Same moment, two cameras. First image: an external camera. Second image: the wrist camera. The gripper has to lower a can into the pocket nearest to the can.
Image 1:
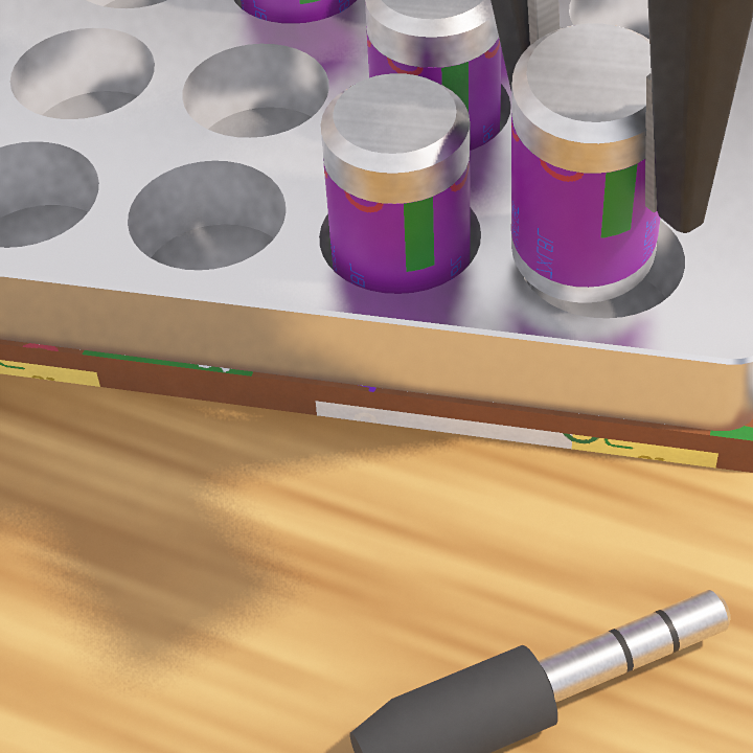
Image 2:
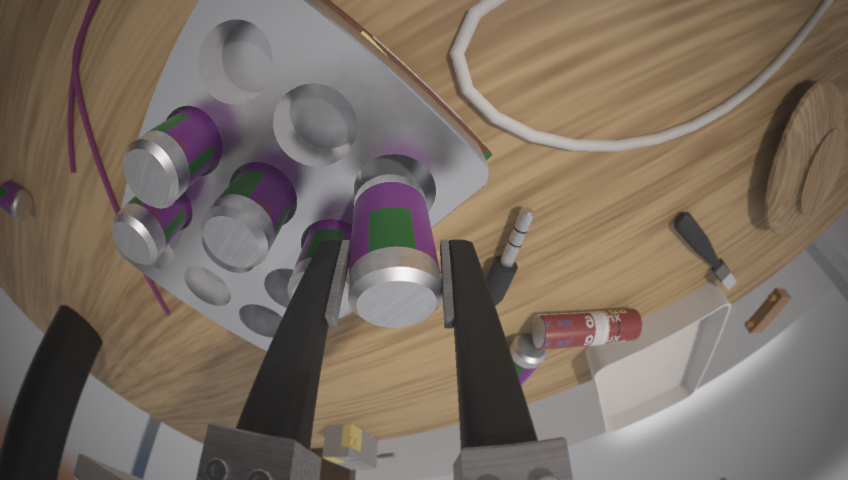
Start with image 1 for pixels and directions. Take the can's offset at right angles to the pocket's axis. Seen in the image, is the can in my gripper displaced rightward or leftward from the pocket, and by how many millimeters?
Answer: Leftward, 3.0 mm
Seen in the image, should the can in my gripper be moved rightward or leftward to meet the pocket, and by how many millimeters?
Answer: Rightward, 3.0 mm
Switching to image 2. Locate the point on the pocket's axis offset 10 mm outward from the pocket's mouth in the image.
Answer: (392, 209)
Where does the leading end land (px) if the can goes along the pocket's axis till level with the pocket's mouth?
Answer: (390, 199)
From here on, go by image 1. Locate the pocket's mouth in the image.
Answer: (601, 257)
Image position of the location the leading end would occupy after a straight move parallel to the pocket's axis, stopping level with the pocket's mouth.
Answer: (582, 258)
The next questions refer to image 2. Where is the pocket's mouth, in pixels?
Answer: (394, 192)
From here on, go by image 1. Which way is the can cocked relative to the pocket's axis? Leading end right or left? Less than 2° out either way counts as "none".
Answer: none
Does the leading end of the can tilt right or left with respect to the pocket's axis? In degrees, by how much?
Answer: 0°
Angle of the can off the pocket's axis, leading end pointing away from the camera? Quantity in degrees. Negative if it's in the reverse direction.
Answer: 8
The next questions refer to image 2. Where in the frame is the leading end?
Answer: (389, 201)
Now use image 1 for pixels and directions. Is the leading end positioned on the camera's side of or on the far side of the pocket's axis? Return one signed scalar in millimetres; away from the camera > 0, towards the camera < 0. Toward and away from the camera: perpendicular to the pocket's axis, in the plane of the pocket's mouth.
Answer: -0.5
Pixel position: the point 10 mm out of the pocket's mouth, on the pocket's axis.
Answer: (605, 211)
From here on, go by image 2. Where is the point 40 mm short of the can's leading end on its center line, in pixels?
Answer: (396, 304)
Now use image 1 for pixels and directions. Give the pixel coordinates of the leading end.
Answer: (582, 252)
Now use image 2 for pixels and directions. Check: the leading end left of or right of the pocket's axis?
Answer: left
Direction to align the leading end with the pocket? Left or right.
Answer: right
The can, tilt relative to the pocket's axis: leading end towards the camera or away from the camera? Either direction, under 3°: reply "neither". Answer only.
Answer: towards
